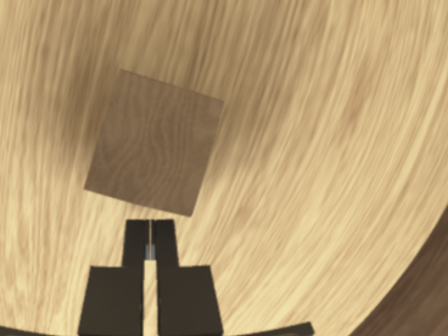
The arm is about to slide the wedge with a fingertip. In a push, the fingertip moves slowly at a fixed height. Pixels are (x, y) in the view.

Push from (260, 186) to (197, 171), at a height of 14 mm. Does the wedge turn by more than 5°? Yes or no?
No
